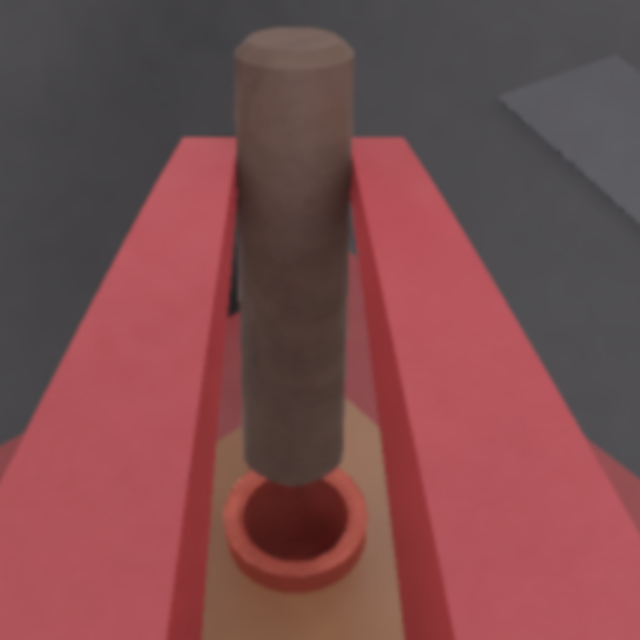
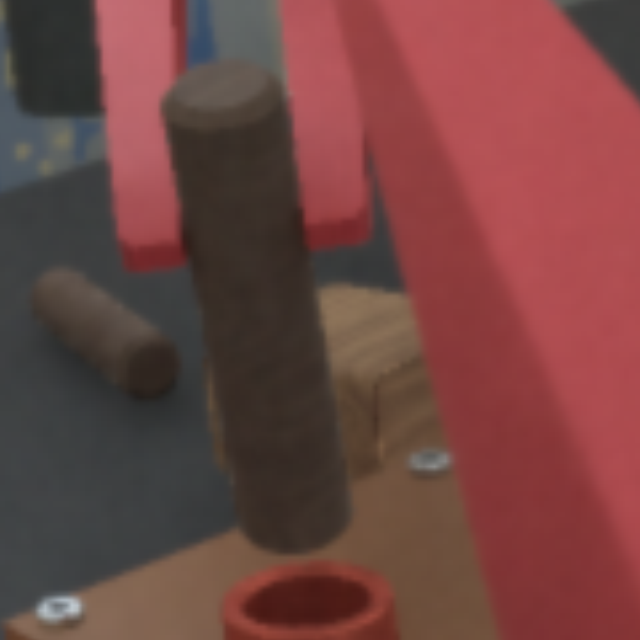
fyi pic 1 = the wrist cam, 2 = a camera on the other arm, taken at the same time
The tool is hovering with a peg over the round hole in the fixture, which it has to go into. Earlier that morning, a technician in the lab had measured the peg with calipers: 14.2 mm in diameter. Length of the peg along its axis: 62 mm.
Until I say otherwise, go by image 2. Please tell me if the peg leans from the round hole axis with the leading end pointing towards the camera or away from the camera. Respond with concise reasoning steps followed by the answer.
If it were straight, the peg would be seen about 68° from end-on
It's seen about 50° from end-on
Its rear end leans 68 - 50 = 18° towards the camera, so its leading end points away from the camera
Final answer: Away

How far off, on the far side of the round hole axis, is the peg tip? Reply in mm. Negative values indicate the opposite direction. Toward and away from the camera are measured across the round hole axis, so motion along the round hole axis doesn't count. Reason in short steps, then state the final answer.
Image 2: leading end at (297, 525), round hole at (306, 596)
Image 1: leading end at (293, 461), round hole at (295, 513)
Let g be the gap along the axis, d the offset away from image 2's camera, and s the offset to the right in image 2
s ≈ 0.0 mm
In image 2 it looks 8.2 mm out along the axis: 0.91 g + 0.4 d = 8.2
In image 1 it looks 7.5 mm out along the axis: 0.52 g - 0.86 d - 0.01 s = 7.5
Solving: g = 10.1 mm, d = -2.6 mm
Final answer: -2.6

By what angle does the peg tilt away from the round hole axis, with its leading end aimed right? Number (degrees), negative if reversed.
2
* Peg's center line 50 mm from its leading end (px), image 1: (293, 133)
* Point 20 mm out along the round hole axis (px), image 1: (291, 437)
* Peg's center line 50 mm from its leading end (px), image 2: (235, 174)
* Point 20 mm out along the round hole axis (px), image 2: (286, 438)
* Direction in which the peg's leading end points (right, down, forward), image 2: [0.18, 0.91, 0.37]
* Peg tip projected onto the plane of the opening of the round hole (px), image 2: (307, 605)
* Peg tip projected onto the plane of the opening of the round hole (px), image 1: (294, 498)
